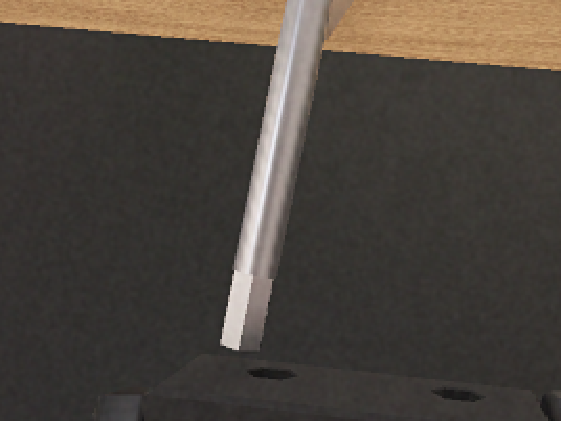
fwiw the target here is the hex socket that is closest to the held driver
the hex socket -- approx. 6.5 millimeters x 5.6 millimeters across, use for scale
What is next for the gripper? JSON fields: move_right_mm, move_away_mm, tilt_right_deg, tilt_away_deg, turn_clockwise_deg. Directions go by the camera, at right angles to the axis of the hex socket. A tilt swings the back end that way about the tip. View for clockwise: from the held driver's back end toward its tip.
{"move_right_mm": 4.4, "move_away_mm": -1.1, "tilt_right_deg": -7, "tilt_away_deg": 1, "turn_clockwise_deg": -22}
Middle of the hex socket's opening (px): (272, 372)
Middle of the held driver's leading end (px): (239, 347)
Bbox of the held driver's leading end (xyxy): [220, 341, 259, 353]
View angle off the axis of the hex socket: 76°
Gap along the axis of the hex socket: 3 mm
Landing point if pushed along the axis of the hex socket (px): (238, 368)
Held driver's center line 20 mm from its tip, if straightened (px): (252, 194)
